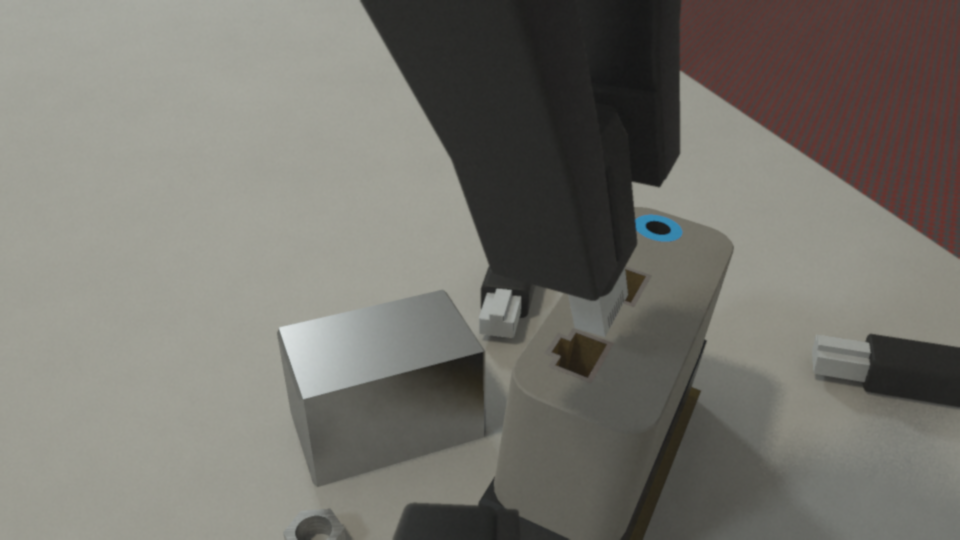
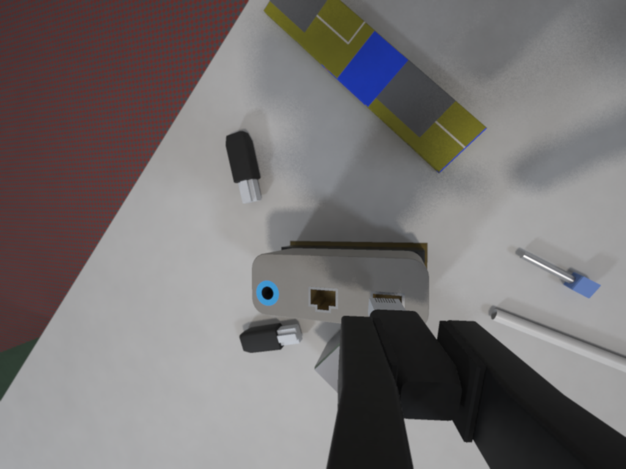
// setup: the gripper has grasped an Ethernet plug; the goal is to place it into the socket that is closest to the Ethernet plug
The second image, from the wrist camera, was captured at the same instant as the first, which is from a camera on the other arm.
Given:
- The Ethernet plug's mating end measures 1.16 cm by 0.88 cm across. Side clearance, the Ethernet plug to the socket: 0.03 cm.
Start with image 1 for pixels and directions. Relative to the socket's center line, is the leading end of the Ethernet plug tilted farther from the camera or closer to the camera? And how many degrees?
15° farther

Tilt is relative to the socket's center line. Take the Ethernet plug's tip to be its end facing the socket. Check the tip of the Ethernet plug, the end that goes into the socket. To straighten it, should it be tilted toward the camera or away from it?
Toward the camera

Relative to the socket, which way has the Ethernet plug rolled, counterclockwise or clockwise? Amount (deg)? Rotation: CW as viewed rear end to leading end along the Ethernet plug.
4° clockwise

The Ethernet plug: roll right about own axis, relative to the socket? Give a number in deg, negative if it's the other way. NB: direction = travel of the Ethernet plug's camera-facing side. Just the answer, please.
-4
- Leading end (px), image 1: (601, 312)
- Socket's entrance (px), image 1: (581, 354)
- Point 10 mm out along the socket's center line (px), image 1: (589, 318)
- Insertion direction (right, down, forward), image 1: [-0.10, 0.81, 0.58]
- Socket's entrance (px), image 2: (387, 303)
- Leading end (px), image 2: (383, 305)
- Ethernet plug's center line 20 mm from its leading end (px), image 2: (396, 334)
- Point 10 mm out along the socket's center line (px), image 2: (385, 309)
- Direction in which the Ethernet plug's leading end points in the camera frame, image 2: [0.02, -0.21, 0.98]
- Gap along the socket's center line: 11.9 mm
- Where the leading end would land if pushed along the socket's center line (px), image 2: (385, 298)
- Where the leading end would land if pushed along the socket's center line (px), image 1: (591, 355)
